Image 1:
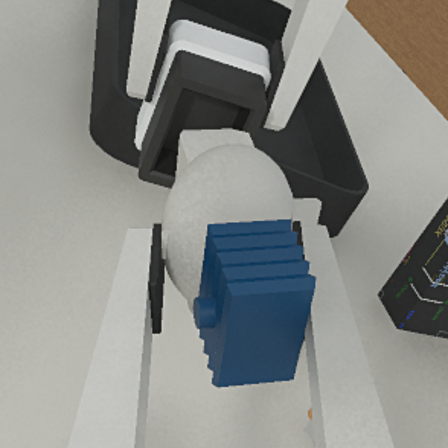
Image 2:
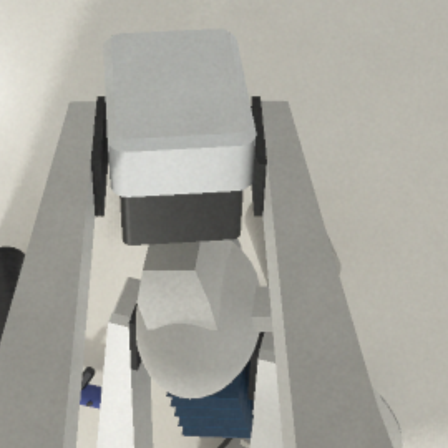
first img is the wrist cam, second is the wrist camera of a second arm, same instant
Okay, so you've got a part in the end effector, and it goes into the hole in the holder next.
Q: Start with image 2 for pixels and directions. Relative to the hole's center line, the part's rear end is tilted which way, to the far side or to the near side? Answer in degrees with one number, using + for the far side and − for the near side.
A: 0
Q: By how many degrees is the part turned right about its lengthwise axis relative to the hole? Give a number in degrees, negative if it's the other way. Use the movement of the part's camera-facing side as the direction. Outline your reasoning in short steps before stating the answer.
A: Across its leading end, its midline runs from [149, 239] to [200, 238]
Matched to the hole, that would run from [149, 244] to [201, 233]
So it's rolled about 14° left
Final answer: -14
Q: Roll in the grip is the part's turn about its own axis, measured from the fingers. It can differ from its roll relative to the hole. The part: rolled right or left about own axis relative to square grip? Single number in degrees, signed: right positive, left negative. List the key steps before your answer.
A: Across its leading end, its midline runs from [149, 239] to [200, 238]
Square in the fingers, that would run from [150, 237] to [200, 241]
So it's rolled about 7° right
Final answer: 7
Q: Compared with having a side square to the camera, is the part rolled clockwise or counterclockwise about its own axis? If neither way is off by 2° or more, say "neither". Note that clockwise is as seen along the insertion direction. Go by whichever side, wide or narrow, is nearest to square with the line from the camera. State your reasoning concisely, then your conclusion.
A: Across its leading end, its midline runs from [149, 239] to [200, 238]
Square to the camera, that would run from [150, 247] to [200, 230]
So it's rolled about 23° counterclockwise
Final answer: Counterclockwise
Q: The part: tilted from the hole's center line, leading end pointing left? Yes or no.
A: Yes
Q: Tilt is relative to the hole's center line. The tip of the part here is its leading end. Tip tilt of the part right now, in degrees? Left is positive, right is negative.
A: +12°
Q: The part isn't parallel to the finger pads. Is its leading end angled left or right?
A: Left
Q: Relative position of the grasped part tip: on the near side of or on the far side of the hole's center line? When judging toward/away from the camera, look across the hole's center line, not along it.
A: Near side
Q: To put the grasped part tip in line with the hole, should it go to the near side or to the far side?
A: Far side
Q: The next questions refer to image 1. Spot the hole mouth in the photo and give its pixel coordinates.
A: [200, 142]
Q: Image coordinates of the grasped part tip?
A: [203, 159]
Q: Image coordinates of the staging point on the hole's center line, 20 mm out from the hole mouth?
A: [200, 197]
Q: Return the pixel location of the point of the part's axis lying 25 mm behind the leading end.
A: [230, 239]
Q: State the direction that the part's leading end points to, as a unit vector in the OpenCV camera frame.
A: [-0.21, -0.64, 0.73]
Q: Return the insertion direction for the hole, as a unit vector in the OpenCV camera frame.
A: [-0.01, -0.62, 0.79]
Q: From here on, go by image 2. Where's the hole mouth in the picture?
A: [176, 186]
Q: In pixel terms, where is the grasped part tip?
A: [175, 239]
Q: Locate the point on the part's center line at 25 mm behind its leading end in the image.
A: [201, 320]
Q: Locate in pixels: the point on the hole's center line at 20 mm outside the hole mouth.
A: [176, 258]
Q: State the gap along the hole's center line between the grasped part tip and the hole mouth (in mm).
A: 11.0
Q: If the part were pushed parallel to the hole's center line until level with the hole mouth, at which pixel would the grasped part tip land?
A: [175, 198]
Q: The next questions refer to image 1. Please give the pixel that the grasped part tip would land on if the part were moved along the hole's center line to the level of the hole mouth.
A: [203, 131]
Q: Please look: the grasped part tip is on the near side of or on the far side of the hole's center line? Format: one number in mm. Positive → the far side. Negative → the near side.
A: -3.0
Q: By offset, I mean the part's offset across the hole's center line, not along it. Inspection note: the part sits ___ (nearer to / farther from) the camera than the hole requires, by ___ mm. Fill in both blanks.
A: Nearer to, 3.0 mm
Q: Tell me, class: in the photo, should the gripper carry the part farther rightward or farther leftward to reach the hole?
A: It should carry it farther leftward.
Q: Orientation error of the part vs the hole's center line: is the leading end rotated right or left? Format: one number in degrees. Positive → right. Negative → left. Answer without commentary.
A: -12
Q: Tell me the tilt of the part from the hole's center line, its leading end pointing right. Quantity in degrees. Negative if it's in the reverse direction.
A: -12
